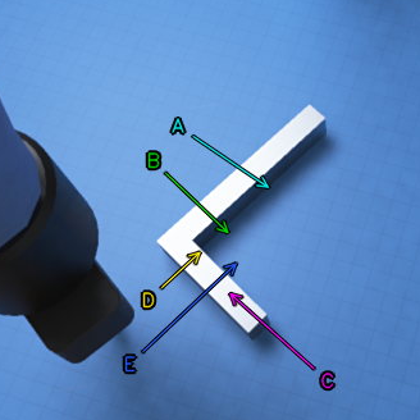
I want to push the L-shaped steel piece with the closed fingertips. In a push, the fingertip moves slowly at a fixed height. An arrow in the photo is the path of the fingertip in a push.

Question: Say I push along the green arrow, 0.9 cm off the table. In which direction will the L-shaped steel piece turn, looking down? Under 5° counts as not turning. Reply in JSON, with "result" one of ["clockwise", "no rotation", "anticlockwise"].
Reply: {"result": "anticlockwise"}
